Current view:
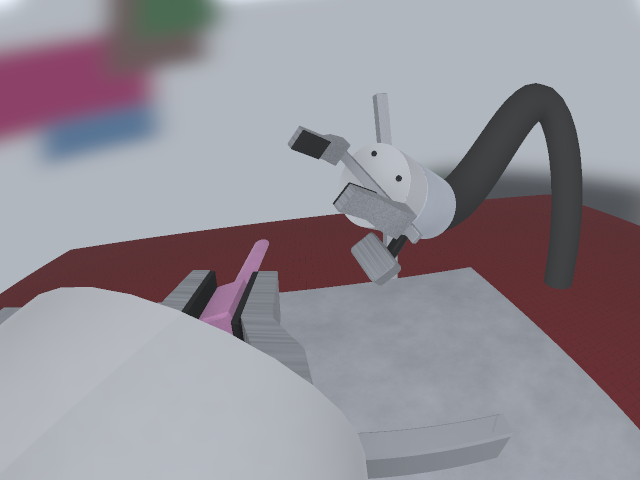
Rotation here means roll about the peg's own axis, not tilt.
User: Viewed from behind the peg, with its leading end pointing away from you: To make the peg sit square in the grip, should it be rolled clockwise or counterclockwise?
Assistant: Clockwise
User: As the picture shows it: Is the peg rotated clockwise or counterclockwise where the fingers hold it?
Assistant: Counterclockwise
